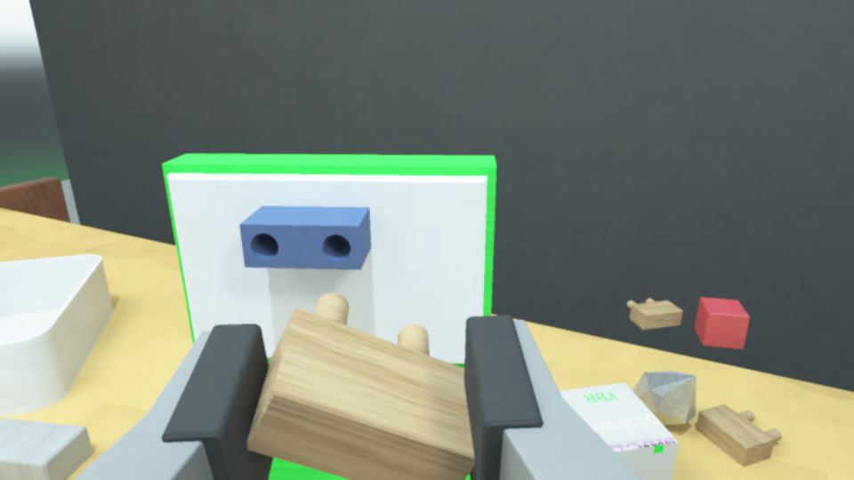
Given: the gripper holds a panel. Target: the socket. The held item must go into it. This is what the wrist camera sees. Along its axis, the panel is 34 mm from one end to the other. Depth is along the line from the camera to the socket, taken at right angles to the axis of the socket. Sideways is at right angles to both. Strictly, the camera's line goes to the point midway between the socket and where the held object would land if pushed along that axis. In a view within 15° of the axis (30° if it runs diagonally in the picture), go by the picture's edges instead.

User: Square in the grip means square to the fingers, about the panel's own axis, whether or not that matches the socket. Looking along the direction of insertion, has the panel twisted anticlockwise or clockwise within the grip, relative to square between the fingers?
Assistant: clockwise

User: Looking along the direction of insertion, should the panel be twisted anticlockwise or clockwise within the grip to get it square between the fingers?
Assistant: anticlockwise

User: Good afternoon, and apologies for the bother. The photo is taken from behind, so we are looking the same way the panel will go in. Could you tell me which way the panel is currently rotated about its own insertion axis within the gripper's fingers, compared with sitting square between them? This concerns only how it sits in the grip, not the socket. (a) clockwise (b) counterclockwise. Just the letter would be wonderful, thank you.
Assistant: a

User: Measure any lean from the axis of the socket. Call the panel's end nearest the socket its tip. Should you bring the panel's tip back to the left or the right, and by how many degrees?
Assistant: The right, 10°

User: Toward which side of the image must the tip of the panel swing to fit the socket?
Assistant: Right

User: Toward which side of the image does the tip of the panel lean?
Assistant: Left

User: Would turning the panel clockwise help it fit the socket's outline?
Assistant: No.

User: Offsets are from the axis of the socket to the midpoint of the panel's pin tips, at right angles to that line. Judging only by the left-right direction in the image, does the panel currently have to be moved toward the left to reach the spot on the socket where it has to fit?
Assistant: Yes

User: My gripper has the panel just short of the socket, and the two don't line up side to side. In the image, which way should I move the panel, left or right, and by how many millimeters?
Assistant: Left, 22 mm

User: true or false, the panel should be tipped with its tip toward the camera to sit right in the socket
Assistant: false
